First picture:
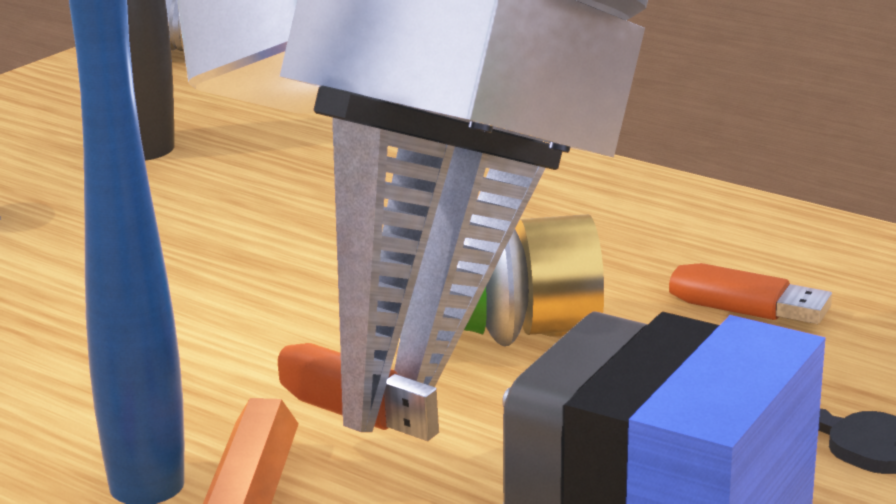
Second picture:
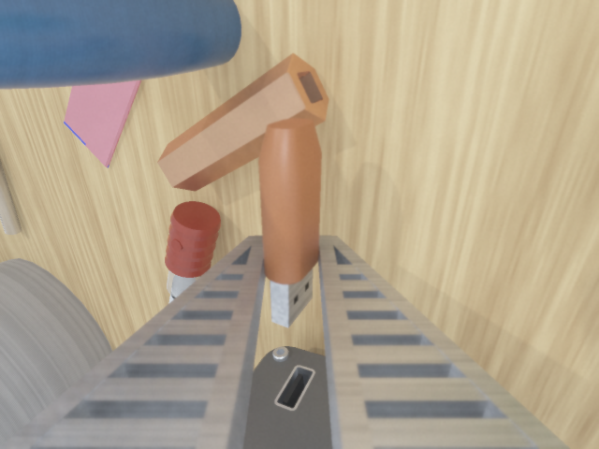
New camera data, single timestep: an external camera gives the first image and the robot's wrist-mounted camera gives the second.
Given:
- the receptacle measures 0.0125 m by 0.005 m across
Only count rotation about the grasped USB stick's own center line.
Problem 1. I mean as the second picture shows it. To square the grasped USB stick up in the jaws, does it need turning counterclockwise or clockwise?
counterclockwise

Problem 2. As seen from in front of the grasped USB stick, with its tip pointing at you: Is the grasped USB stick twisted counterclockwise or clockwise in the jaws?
counterclockwise

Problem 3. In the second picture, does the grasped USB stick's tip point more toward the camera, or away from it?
away

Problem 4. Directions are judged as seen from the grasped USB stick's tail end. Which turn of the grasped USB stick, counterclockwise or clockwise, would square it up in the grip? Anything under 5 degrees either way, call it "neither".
counterclockwise

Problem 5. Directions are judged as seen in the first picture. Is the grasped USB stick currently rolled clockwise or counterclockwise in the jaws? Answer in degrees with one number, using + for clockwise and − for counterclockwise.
-28
